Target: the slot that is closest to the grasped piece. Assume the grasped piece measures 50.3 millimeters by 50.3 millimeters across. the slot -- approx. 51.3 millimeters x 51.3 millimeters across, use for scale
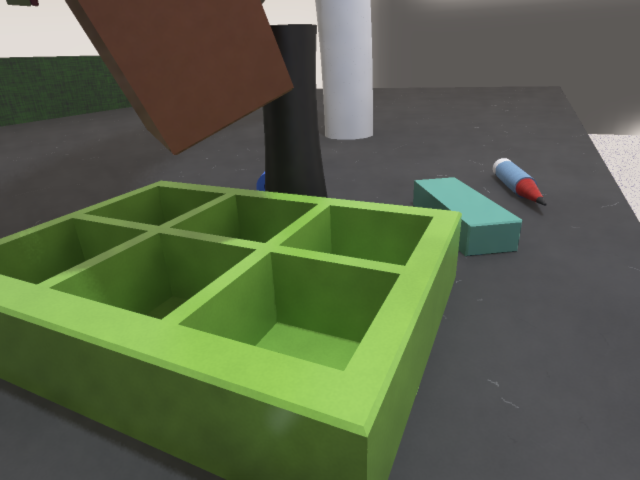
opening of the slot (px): [247, 215]
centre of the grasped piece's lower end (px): [215, 111]
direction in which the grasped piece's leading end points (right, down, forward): [0.33, 0.74, 0.58]
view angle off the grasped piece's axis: 76°
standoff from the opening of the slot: 49.8 mm
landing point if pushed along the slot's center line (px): [231, 226]
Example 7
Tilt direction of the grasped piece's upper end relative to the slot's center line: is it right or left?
left
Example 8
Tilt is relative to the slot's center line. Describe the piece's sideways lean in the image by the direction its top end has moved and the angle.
Left, 20°
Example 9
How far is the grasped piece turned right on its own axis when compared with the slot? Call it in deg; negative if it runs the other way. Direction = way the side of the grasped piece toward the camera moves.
-35
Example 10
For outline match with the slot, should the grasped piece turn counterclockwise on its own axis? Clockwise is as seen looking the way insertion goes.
yes
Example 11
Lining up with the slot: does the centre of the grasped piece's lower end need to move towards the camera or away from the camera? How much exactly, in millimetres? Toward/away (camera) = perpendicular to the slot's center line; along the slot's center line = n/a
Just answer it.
away, 12.4 mm
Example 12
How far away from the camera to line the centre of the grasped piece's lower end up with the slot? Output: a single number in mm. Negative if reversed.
+12.4
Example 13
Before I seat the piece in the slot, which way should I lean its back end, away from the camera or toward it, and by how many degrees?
Away from the camera, by 10 degrees.
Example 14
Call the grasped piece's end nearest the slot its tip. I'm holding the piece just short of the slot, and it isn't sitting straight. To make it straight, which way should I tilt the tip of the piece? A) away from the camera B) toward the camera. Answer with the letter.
B
